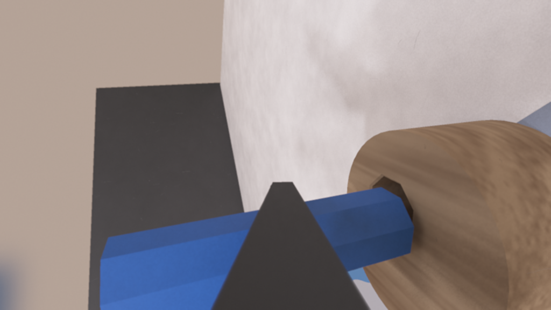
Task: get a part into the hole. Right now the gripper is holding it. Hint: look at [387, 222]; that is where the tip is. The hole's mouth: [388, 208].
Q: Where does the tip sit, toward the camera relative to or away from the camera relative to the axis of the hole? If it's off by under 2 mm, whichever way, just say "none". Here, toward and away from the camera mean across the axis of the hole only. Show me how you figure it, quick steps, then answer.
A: Tip at [387, 222], hole at [388, 208]
Gap along the axis ≈ 7.9 mm
Pushed straight in, it lands at [403, 219]
Its miss has a component of 11.0 px toward the camera
Scale that way ≈ 1.42 px/mm
Offset = 11.0 / 1.42 = 7.7 mm
=> toward

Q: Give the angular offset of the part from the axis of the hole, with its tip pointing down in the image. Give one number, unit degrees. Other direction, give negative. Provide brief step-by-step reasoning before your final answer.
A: Tip at [387, 222]
50 mm back along its center line: [273, 249]
If it were straight, that would be at [271, 248]
The difference has a component of 1.3 px down in the image
At about 2.92 px/mm, that's 1.3 / 2.92 = 0.4 mm
Its rear end leans asin(0.4 / 50) = 0° that way
=> 0

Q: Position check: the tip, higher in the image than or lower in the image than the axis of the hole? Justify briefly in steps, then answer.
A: Tip at [387, 222], hole at [388, 208]
Gap along the axis ≈ 7.9 mm
Pushed straight in, it lands at [403, 219]
Its miss has a component of 13.0 px down in the image
Scale that way ≈ 2.39 px/mm
Offset = 13.0 / 2.39 = 5.4 mm
=> lower

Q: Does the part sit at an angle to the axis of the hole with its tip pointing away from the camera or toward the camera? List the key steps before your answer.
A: If it were straight, the part would be seen about 56° from end-on
It's seen about 53° from end-on
Its rear end leans 56 - 53 = 3° toward the camera, so its tip points away from the camera
=> away

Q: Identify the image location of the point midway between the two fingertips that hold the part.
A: [283, 229]

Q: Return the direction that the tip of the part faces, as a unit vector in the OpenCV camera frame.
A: [0.94, -0.11, 0.33]

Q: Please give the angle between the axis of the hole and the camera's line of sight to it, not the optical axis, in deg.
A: 55 degrees

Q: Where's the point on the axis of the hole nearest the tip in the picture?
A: [373, 211]
